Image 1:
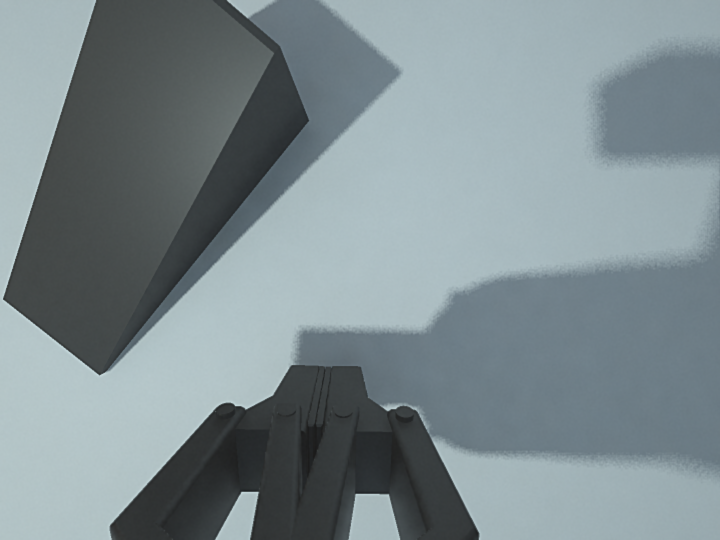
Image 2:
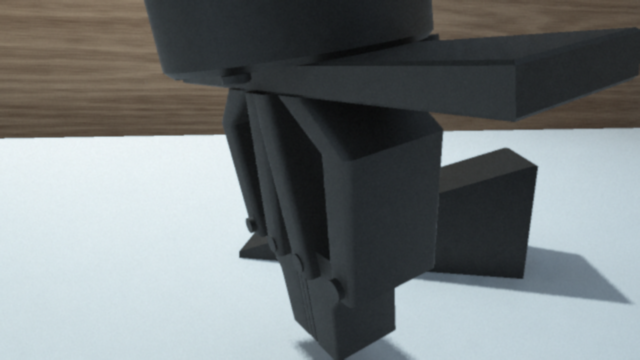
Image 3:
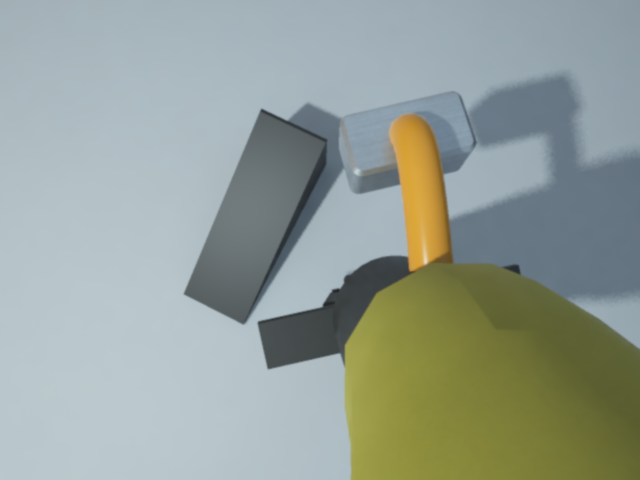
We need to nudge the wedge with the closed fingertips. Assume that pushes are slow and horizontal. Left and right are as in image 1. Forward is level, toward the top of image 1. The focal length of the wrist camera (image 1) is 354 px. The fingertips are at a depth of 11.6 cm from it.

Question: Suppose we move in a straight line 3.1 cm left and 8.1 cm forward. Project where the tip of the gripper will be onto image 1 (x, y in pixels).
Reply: (223, 138)

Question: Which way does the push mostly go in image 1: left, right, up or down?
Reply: up

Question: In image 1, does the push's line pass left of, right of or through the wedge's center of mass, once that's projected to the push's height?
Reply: Right of it

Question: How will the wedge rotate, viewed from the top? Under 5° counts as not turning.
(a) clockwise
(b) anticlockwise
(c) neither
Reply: b
